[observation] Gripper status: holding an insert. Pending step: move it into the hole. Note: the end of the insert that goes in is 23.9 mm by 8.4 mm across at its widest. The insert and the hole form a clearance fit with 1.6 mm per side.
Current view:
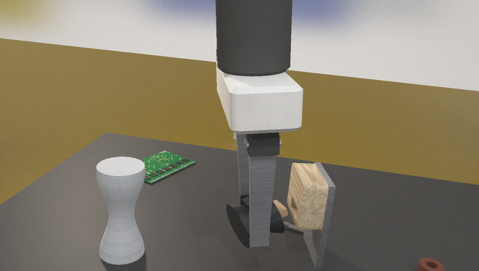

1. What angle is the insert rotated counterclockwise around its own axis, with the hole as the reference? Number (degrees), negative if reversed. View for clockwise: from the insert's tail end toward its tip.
3
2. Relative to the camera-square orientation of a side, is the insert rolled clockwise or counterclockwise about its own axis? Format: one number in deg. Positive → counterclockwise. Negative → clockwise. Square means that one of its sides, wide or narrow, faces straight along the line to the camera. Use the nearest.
-32
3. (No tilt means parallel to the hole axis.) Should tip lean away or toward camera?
toward
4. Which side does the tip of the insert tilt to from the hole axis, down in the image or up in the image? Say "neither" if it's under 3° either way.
Up
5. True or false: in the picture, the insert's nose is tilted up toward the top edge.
True
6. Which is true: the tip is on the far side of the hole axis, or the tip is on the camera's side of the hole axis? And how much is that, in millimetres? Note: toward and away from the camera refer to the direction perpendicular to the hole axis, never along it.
Unclear from this view: probably between 15.0 mm to the camera's side and 4.0 mm to the far side. A closer look or another angle would help.
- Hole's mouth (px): (294, 208)
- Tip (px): (282, 207)
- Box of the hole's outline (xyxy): [290, 196, 297, 219]
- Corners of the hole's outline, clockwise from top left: (292, 196), (297, 209), (296, 219), (290, 206)
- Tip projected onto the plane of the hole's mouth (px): (294, 207)
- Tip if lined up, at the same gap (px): (281, 207)
